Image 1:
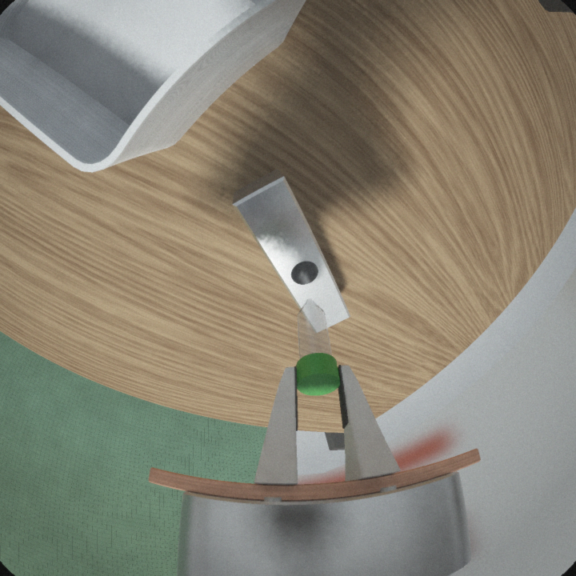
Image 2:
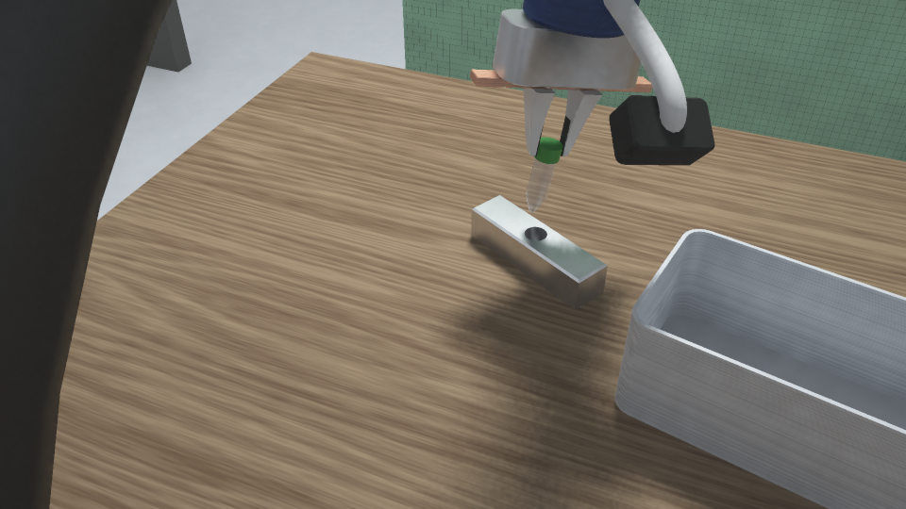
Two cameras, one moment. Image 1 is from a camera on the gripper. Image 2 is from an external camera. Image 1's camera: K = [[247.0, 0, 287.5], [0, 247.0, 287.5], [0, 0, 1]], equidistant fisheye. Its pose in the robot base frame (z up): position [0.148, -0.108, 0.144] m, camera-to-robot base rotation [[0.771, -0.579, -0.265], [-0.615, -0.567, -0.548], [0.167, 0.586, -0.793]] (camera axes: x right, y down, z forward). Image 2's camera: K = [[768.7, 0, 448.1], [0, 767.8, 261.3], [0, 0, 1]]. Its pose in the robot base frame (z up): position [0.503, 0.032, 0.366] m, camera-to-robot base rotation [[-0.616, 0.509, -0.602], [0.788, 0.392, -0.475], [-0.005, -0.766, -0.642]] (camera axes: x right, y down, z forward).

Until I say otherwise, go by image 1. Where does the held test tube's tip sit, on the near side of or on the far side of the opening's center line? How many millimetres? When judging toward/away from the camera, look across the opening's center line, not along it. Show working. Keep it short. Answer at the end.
Image 1: tip at [309, 300], opening at [304, 273]
Image 2: tip at [531, 211], opening at [535, 233]
Let g be the gap along the axis, d the offset away from image 1's camera, and s the offset to the right in image 1
s ≈ -3.3 mm
In image 1 it looks 15.6 mm out along the axis: 0.58 g + 0.81 d + 0.02 s = 15.6
In image 2 it looks -4.2 mm across the axis (right is positive): -0.66 d - 0.75 s = -4.2
Solving: g = 12.9 mm, d = 10.1 mm
=> Far side, 10.1 mm
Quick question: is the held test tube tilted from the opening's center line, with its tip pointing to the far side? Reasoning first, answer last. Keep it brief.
Tip at [309, 300]
50 mm back along its center line: [317, 374]
If it were straight, that would be at [335, 373]
The difference has a component of 3.5 px to the near side
At about 1.17 px/mm, that's 3.5 / 1.17 = 3.0 mm
Its tail end leans asin(3.0 / 50) = 3° that way, so its tip points to the far side
=> Yes
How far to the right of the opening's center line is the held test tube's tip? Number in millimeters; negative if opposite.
-3.3
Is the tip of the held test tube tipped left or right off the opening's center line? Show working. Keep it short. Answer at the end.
Tip at [309, 300]
50 mm back along its center line: [317, 374]
If it were straight, that would be at [335, 373]
The difference has a component of 17.6 px left
At about 2.33 px/mm, that's 17.6 / 2.33 = 7.6 mm
Its tail end leans asin(7.6 / 50) = 9° that way, so its tip points right
=> Right
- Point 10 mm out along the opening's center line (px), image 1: [308, 283]
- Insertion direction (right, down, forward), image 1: [-0.17, -0.59, 0.79]
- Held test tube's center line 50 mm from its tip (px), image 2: [548, 150]
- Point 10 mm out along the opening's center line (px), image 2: [536, 222]
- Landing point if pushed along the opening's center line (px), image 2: [530, 225]
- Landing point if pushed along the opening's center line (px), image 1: [304, 287]
